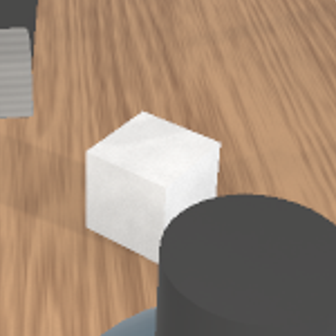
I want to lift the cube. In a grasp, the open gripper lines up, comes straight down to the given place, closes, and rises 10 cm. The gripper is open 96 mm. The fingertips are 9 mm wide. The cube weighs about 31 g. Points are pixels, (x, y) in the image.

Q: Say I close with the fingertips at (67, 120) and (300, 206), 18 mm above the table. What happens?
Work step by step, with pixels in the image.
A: Way in: clear.
The fingers overlap it by 15 mm from their tips.
Width at the pads: 32 mm
Once gripped, the pads press on it head-on.
Weight: about 31 g
Center of mass: (152, 185), 16 mm horizontally from the middle of where it's gripped
The pads can hold that.
Answer: It's held firmly, and lifts cleanly.
